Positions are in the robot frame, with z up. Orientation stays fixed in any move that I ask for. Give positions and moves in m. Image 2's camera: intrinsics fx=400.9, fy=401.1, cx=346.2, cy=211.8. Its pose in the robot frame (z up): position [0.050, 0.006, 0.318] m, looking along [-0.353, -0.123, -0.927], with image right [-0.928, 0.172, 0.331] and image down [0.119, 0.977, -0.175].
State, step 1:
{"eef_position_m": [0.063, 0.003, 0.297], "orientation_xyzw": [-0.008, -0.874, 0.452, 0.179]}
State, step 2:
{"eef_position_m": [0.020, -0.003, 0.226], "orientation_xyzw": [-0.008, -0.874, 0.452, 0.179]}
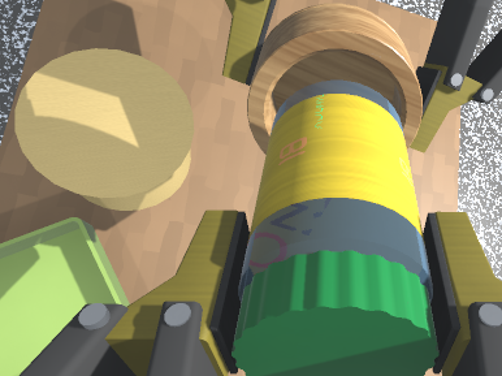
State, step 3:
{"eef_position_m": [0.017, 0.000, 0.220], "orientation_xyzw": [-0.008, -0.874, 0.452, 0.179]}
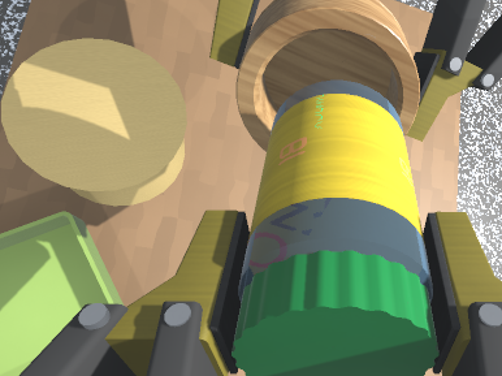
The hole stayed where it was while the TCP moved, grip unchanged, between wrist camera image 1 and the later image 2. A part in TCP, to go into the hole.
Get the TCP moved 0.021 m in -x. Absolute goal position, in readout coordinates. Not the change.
[-0.004, 0.000, 0.220]

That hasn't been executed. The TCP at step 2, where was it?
[0.020, -0.003, 0.226]

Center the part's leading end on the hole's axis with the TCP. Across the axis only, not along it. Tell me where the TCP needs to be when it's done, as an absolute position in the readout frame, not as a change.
[0.020, -0.004, 0.225]
